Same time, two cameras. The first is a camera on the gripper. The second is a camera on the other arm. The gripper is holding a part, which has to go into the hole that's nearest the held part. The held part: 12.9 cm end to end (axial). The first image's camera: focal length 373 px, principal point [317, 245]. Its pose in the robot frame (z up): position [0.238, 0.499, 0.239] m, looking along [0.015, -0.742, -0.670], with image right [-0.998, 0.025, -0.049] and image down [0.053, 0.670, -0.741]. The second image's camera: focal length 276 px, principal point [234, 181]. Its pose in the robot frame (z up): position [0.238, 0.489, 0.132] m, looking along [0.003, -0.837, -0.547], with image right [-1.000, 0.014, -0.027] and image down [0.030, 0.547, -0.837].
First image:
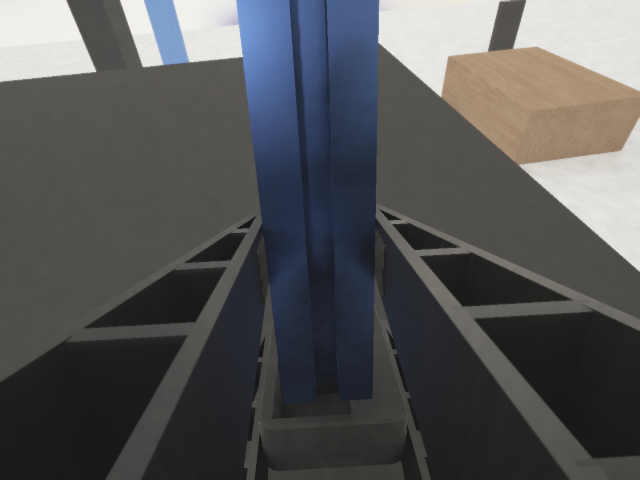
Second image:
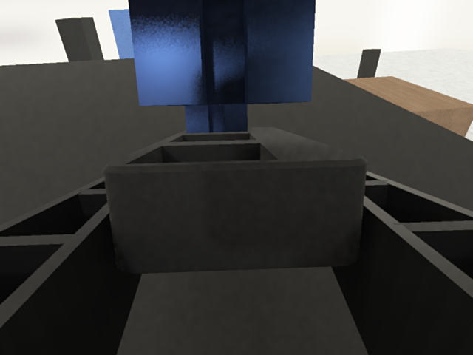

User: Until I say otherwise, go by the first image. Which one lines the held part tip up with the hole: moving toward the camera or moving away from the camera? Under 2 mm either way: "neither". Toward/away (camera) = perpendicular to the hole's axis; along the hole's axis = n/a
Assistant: away
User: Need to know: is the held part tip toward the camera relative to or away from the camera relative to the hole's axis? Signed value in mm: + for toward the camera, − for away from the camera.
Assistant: 4
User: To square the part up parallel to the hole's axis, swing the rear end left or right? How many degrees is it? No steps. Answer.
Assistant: 0°
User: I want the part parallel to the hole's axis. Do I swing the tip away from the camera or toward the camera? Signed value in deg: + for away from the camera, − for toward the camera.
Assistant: -1
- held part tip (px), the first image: [325, 369]
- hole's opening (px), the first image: [313, 385]
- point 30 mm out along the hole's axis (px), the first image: [309, 321]
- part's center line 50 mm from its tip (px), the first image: [319, 247]
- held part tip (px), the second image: [226, 104]
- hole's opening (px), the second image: [207, 151]
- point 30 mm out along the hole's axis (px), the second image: [201, 18]
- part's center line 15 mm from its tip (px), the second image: [223, 31]
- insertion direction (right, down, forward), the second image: [0.03, 0.97, 0.24]
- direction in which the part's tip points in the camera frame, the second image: [0.02, 0.96, 0.26]
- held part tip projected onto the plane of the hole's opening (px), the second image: [227, 153]
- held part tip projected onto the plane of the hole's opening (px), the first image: [326, 392]
